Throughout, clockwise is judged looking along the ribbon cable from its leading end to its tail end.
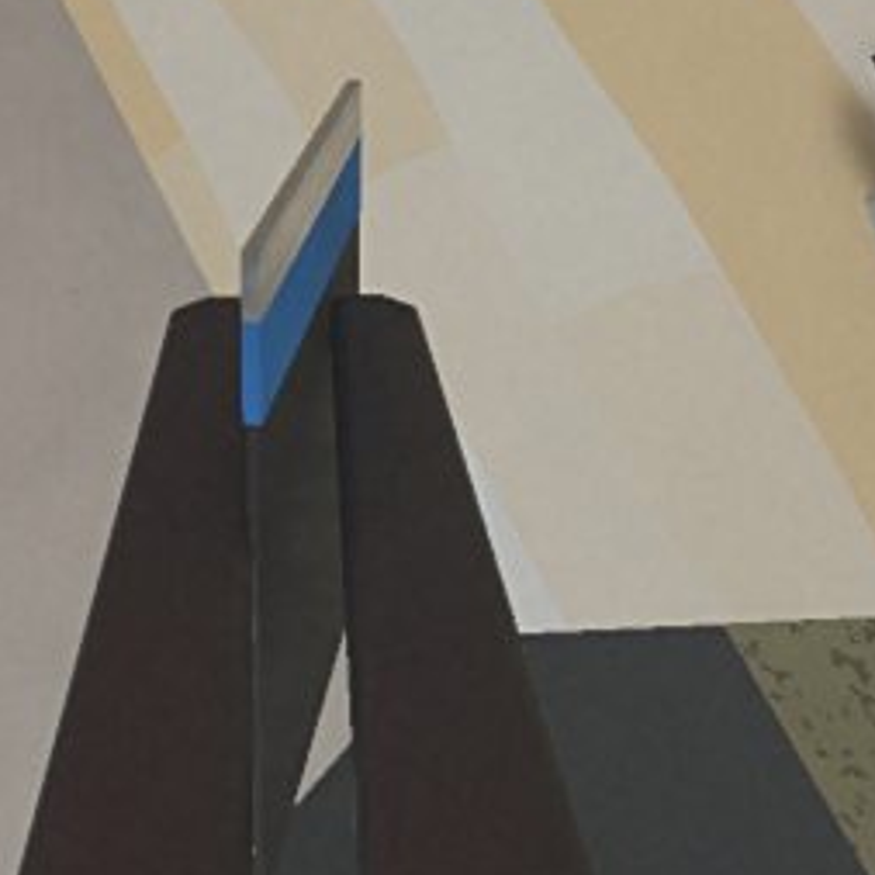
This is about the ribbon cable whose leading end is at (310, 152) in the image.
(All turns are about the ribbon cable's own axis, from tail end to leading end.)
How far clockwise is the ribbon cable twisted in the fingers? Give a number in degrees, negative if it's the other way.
16
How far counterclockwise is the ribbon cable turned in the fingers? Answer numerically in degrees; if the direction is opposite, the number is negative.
-16
